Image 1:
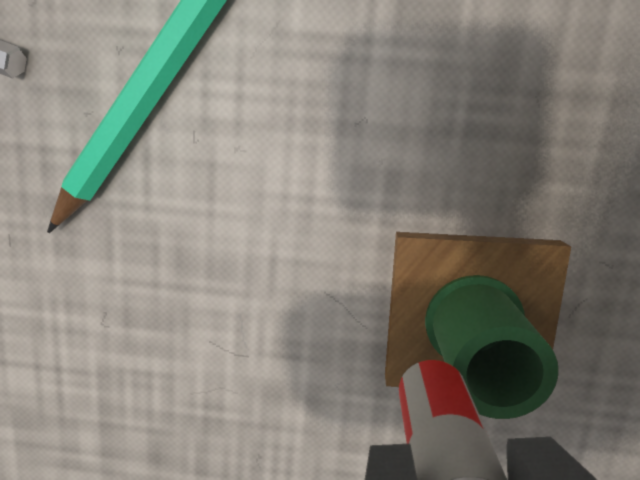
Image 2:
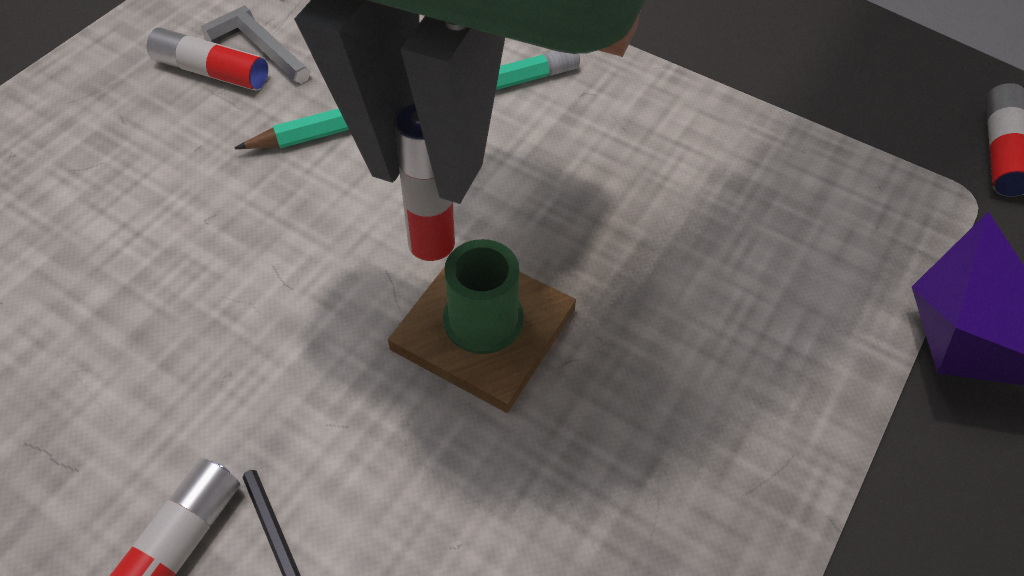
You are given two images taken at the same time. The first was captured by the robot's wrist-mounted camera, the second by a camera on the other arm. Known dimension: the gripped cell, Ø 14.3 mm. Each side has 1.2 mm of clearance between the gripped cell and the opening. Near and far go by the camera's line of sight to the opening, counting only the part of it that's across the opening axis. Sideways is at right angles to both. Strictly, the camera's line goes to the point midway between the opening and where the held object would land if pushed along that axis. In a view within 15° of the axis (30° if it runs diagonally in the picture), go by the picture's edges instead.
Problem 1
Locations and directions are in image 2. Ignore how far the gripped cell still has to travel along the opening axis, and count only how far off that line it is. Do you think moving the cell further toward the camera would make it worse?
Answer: No
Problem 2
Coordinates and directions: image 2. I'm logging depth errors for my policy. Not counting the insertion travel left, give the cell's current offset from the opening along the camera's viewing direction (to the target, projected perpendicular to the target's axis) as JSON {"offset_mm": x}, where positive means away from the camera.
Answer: {"offset_mm": 7.7}
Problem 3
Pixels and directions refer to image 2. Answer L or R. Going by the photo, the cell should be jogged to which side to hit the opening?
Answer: R
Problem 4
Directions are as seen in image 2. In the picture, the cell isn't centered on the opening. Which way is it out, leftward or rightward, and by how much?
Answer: Leftward, 14.8 mm
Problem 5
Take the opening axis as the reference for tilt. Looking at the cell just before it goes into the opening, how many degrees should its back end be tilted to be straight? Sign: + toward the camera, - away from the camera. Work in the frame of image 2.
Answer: +2°
